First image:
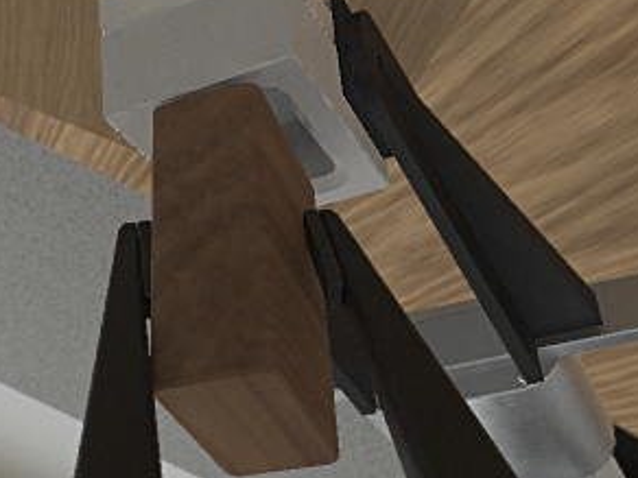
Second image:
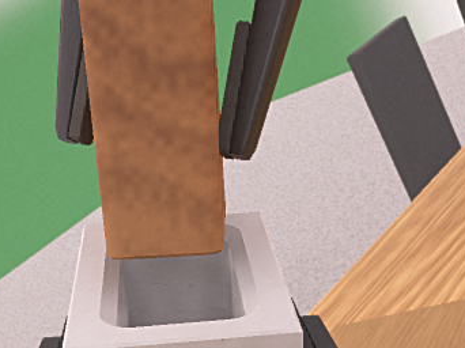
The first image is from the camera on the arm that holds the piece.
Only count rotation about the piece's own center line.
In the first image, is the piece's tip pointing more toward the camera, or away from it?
away
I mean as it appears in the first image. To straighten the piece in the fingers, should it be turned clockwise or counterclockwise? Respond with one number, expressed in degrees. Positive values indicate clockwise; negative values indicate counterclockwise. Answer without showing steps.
22
